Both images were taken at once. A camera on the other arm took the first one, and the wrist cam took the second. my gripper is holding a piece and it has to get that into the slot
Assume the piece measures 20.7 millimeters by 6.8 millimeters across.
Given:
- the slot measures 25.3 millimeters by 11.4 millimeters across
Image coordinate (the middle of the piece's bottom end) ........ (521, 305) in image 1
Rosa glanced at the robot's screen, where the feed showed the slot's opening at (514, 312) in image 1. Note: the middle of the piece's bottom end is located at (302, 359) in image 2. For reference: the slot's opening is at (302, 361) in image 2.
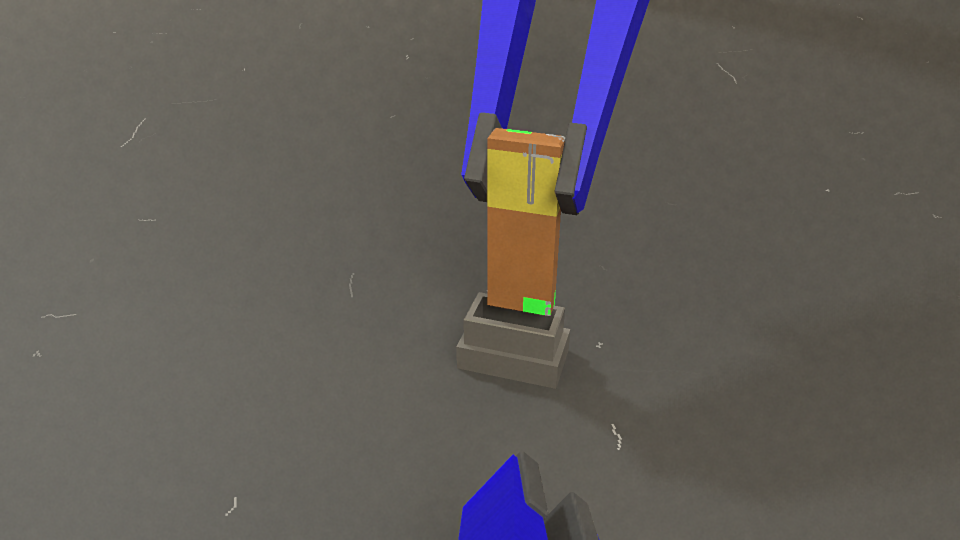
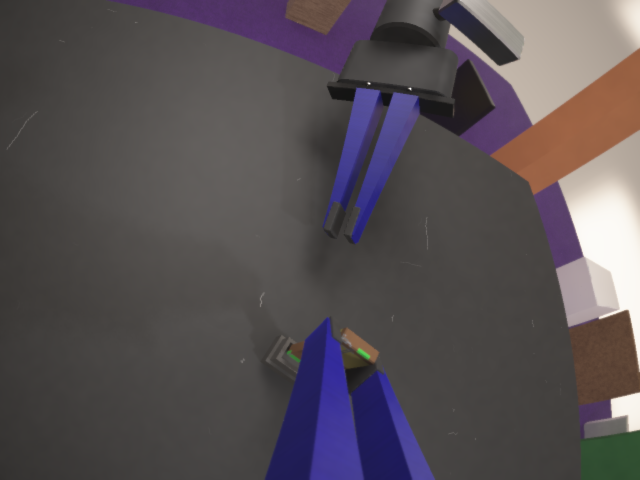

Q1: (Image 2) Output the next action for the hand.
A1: It's lined up and straight, so guide it straight in.

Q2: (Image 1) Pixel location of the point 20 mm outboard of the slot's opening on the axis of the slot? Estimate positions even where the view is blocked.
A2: (516, 261)

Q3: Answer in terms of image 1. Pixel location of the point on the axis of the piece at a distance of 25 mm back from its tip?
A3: (523, 239)

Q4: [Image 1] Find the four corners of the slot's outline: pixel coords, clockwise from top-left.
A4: (482, 296), (556, 309), (549, 330), (472, 316)

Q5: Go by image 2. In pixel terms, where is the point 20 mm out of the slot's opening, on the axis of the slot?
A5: (318, 358)

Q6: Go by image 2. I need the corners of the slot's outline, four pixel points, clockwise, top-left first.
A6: (290, 342), (322, 365), (314, 380), (281, 357)

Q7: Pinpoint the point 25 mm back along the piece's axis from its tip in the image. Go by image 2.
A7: (323, 354)

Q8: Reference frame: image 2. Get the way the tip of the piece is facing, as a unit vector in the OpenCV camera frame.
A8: [-0.49, 0.39, 0.78]

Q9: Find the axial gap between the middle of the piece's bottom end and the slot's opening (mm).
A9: 3.4

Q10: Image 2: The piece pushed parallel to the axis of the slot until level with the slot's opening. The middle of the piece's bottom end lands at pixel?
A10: (299, 359)

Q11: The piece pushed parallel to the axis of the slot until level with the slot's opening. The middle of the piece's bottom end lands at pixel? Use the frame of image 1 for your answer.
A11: (520, 314)
